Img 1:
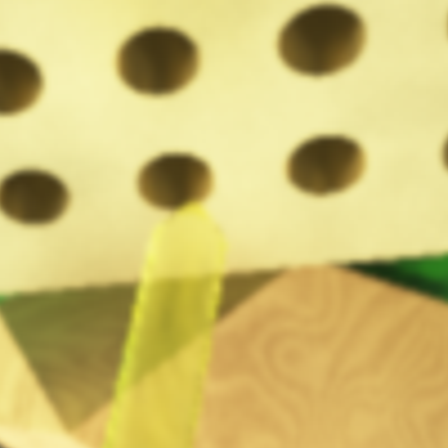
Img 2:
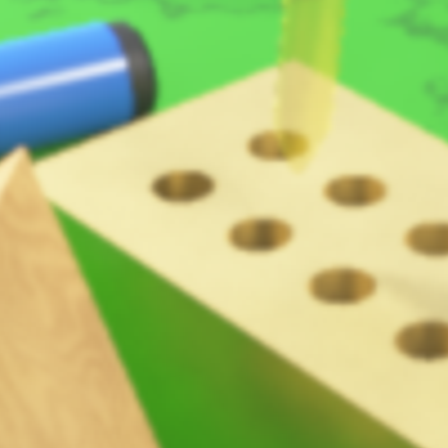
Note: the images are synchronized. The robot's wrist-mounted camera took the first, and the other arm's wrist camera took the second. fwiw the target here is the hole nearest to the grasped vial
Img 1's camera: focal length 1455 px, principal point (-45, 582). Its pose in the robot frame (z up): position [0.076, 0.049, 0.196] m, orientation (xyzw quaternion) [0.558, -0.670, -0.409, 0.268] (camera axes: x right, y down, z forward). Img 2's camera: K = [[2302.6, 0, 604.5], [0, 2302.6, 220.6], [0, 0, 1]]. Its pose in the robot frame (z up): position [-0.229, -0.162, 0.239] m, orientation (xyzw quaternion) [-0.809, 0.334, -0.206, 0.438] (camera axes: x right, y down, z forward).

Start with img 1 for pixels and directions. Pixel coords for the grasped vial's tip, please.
(195, 210)
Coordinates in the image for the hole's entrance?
(175, 182)
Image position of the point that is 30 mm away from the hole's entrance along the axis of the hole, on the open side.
(170, 366)
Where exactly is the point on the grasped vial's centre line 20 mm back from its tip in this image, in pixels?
(176, 307)
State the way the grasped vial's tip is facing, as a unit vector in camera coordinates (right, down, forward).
[0.22, -0.70, 0.68]
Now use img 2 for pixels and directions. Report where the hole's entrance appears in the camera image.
(260, 234)
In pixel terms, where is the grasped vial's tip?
(296, 171)
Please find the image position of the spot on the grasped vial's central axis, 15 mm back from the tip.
(307, 72)
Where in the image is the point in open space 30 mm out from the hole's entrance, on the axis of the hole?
(252, 53)
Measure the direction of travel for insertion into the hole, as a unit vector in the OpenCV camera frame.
[-0.04, 0.85, 0.53]
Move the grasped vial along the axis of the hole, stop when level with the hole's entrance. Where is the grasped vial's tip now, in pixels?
(298, 231)
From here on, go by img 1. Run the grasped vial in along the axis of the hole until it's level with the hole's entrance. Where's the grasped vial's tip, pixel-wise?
(196, 150)
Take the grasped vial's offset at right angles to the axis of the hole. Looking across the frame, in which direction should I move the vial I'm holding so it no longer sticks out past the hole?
To the left.
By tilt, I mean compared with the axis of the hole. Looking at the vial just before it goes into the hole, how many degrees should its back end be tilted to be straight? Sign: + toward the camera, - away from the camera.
-13°
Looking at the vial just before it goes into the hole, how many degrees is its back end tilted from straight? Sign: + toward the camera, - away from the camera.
+13°
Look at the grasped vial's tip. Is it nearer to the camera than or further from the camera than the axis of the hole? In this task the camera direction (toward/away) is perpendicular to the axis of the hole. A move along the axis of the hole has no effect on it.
Nearer
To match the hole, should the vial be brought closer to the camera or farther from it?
Farther
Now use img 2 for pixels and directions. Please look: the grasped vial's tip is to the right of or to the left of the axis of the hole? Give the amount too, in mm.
6 mm right
